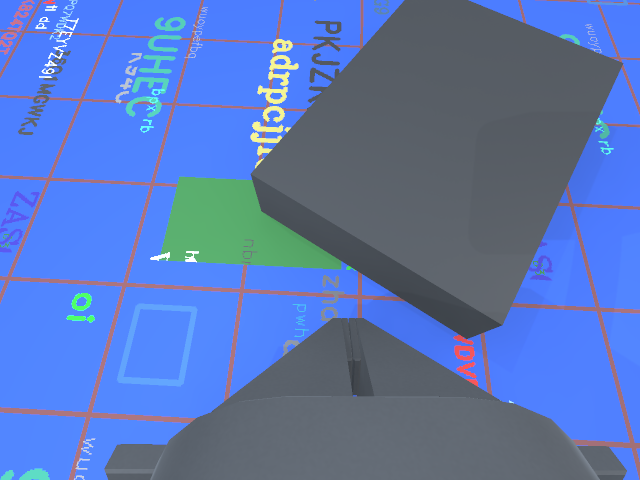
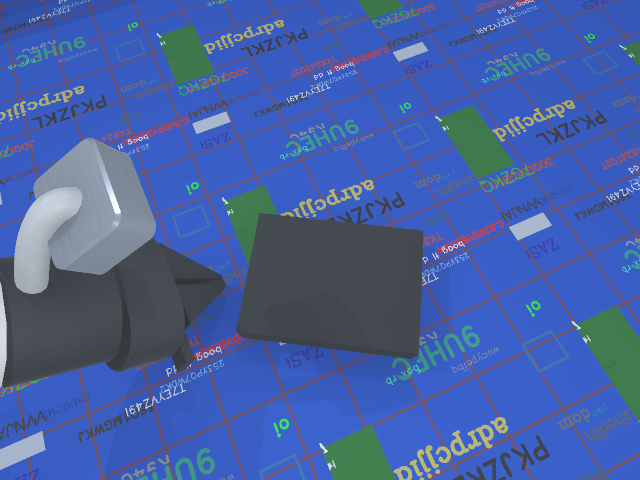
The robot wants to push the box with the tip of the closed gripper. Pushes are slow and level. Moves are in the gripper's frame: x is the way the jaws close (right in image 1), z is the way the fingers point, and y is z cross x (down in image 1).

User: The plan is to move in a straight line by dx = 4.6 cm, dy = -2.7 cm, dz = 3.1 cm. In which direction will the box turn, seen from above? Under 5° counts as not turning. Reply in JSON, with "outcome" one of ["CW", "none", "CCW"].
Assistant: {"outcome": "CCW"}
